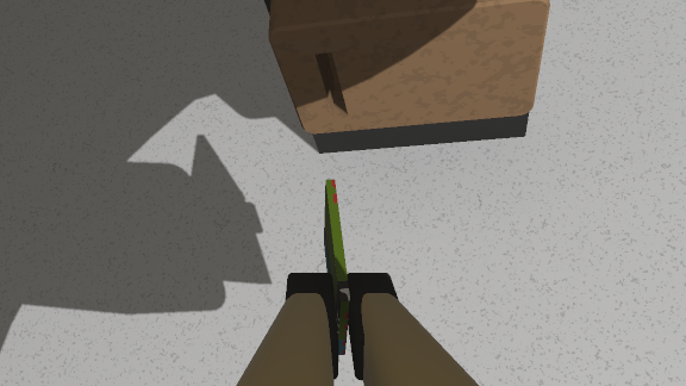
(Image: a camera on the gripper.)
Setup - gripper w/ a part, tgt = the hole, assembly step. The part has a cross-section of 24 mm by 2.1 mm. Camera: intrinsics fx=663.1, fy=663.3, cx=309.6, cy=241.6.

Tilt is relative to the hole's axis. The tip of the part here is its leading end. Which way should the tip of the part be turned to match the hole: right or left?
Right
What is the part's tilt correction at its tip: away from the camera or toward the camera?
The tip needs 12° toward the camera.
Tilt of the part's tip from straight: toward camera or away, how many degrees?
Away, 12°
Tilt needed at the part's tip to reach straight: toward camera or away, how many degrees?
Toward, 12°
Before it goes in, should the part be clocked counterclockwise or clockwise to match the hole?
counterclockwise
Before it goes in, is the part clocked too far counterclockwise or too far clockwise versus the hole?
clockwise
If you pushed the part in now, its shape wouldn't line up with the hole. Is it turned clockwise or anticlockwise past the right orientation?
It's turned clockwise past it.
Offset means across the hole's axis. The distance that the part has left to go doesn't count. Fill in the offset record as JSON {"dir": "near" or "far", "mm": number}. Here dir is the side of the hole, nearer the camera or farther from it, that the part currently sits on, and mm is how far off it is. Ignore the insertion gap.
{"dir": "far", "mm": 1}
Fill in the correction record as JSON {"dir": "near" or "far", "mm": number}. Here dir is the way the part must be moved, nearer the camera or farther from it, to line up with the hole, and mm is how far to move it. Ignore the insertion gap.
{"dir": "near", "mm": 1}
